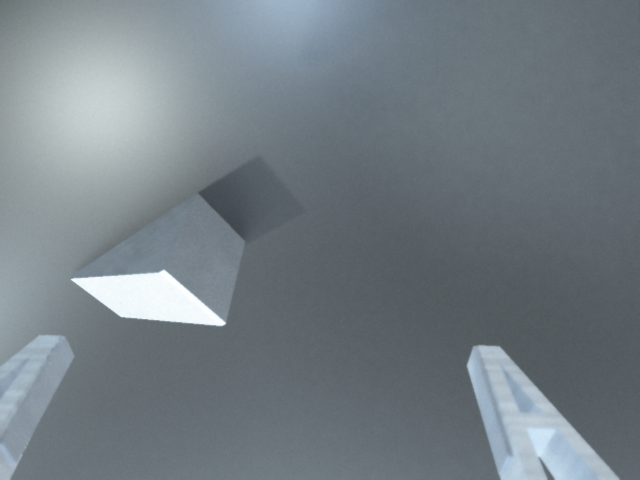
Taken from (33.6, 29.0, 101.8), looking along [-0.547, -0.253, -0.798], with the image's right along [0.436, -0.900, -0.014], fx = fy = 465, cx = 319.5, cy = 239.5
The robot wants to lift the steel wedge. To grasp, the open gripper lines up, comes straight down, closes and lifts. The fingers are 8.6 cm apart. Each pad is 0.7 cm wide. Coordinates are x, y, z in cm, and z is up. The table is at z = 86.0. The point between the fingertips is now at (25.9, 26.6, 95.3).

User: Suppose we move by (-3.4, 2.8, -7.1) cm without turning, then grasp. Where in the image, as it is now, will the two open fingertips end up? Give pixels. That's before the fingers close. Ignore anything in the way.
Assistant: (63, 225) and (300, 231)

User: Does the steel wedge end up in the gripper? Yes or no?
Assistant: No
